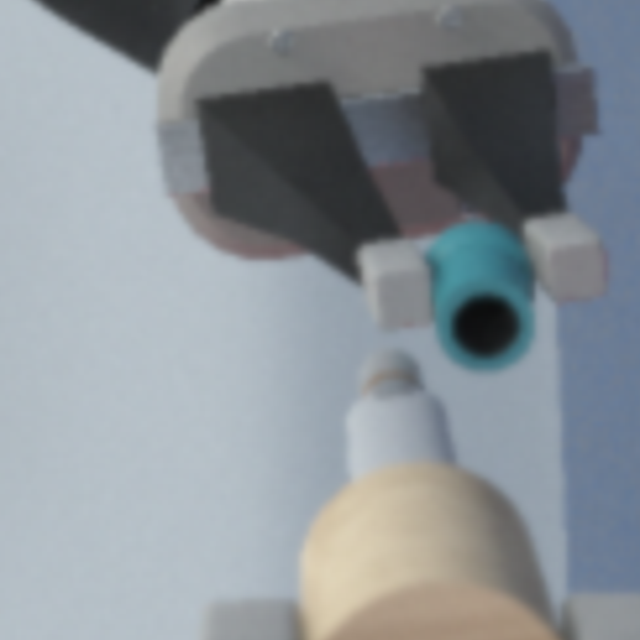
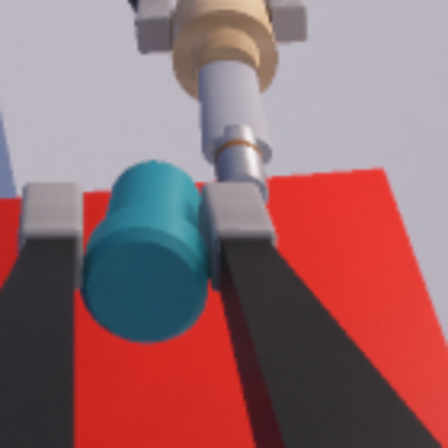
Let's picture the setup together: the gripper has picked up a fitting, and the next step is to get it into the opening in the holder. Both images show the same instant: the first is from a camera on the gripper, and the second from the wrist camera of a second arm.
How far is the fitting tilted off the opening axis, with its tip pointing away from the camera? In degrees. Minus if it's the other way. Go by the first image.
2.4

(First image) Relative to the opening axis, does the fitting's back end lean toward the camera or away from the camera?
Toward

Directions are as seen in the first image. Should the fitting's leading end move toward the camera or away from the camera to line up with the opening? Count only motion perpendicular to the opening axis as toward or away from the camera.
Toward

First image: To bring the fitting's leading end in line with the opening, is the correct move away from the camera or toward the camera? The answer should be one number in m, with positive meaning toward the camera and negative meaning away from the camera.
0.0028

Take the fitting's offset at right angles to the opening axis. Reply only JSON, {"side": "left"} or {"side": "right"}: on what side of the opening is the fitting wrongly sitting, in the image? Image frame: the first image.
{"side": "left"}

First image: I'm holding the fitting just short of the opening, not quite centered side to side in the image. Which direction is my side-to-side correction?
Rightward.
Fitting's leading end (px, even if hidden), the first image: (390, 376)
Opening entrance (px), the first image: (485, 326)
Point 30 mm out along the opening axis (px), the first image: (500, 411)
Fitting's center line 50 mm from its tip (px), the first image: (413, 536)
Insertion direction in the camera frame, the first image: [-0.01, -0.28, 0.96]
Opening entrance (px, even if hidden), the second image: (155, 202)
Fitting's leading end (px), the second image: (242, 196)
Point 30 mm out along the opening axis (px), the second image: (166, 123)
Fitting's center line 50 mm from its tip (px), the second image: (226, 74)
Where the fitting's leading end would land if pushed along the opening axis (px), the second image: (243, 223)
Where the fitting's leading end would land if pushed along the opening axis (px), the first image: (390, 353)
